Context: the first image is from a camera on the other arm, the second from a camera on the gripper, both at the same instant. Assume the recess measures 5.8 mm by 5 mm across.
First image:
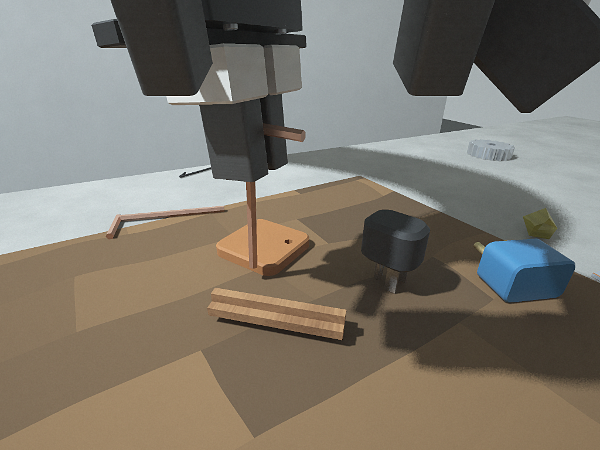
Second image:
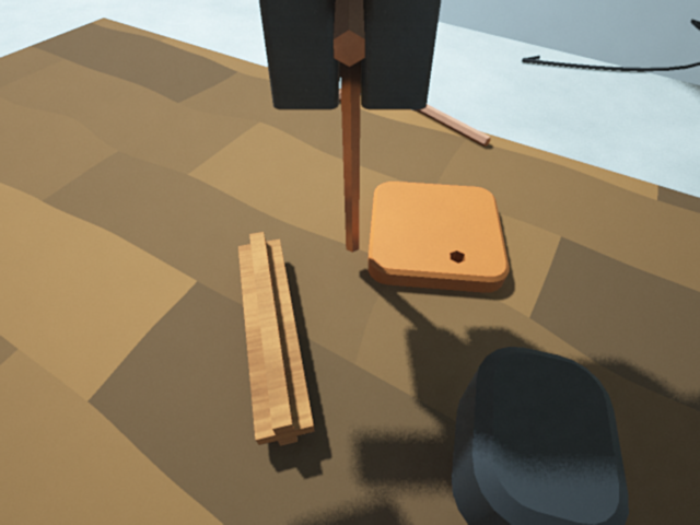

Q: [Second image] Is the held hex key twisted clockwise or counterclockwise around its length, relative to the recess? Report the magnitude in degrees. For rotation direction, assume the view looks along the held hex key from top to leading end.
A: Counterclockwise, 6 degrees
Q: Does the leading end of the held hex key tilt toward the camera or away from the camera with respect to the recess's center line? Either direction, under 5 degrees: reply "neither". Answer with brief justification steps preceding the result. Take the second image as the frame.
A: If it were straight, the held hex key would be seen about 42° from end-on
It's seen about 39° from end-on
Its top leans 42 - 39 = 3° toward the camera, so its leading end points away from the camera
Final answer: neither
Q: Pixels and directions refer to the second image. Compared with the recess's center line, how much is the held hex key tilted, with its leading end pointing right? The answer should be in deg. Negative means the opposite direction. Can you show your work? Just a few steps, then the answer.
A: Leading end at (352, 247)
50 mm back along its center line: (350, 111)
If it were straight, that would be at (353, 107)
The difference has a component of 1.1 px left
At about 4.18 px/mm, that's 1.1 / 4.18 = 0.3 mm
Its top leans asin(0.3 / 50) = 0° that way
Final answer: 0
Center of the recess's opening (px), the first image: (288, 241)
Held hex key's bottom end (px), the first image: (253, 266)
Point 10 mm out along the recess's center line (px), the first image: (288, 227)
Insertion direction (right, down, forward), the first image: [-0.02, 0.88, 0.47]
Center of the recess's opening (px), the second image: (457, 256)
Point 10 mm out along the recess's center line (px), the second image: (464, 236)
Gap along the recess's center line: 1.5 mm
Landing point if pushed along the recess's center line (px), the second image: (352, 250)
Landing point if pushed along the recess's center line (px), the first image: (253, 268)
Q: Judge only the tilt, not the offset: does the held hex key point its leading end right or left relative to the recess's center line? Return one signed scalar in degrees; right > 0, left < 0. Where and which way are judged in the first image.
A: -1
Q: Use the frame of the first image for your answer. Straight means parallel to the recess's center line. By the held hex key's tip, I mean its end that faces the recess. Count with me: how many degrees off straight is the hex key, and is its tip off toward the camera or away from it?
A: 2 degrees, away from the camera.
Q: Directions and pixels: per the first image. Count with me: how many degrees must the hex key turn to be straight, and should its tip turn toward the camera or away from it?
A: 2 degrees, toward the camera.
